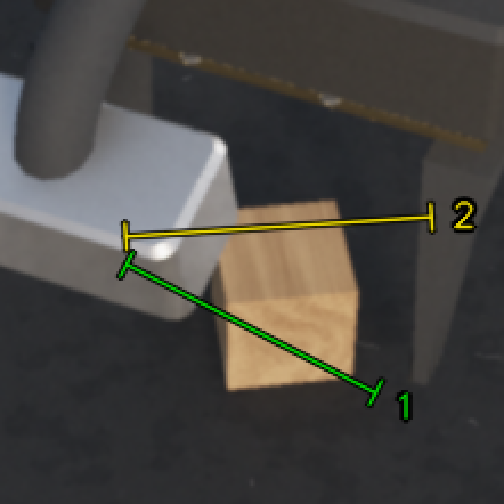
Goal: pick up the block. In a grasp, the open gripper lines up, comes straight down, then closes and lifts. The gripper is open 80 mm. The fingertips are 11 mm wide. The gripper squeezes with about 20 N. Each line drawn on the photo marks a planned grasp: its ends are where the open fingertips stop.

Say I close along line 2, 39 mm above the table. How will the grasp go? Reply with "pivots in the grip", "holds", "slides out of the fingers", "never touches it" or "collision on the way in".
never touches it
